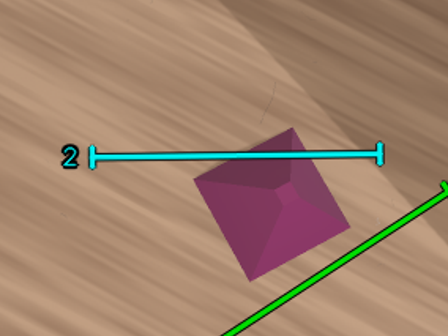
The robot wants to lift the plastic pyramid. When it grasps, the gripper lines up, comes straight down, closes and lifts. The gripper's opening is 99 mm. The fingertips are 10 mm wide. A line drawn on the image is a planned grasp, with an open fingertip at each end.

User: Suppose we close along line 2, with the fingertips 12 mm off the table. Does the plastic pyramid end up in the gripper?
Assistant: No.
